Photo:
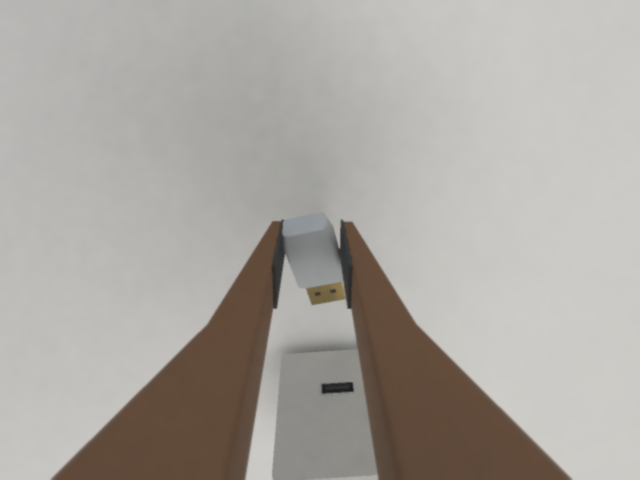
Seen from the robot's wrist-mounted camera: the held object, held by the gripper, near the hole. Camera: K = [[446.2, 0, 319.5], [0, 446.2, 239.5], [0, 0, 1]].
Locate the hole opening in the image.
(337, 387)
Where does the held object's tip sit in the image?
(328, 297)
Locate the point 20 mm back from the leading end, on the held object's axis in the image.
(315, 258)
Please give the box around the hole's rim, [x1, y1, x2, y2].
[321, 381, 354, 394]
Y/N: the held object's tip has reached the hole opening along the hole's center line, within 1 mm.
No
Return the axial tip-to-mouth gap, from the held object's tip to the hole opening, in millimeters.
43.6
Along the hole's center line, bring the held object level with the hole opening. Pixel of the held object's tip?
(334, 387)
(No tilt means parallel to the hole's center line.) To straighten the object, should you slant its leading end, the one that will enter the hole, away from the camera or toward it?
toward
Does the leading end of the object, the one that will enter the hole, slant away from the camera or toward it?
away
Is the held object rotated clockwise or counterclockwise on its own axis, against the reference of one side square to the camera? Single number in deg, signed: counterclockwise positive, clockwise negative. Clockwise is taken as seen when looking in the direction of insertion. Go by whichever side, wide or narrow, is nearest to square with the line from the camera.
-10
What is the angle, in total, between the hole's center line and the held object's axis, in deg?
17
